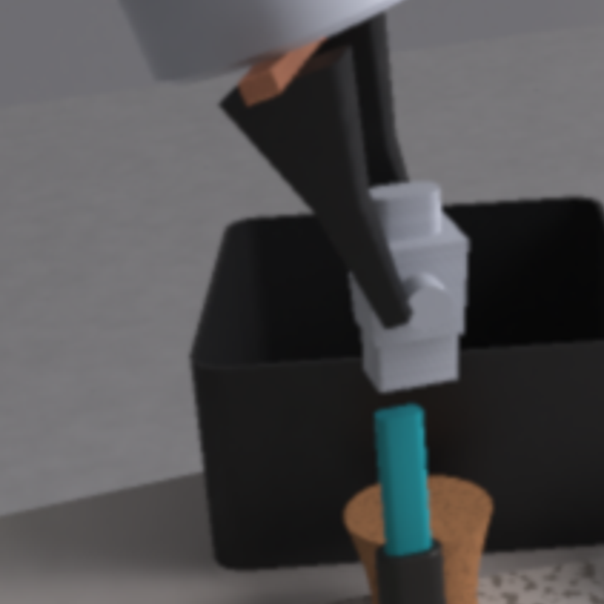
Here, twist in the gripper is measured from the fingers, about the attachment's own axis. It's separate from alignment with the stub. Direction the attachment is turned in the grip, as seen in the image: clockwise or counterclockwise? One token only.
counterclockwise
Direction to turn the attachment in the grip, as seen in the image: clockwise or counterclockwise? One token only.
clockwise
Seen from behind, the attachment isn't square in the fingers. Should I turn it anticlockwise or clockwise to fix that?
clockwise
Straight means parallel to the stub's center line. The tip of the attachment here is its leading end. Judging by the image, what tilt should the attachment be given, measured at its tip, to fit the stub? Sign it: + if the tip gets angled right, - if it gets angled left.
2°
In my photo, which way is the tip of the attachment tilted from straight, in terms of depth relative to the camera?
Away from the camera
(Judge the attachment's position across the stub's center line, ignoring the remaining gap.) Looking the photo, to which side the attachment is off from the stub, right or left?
Right
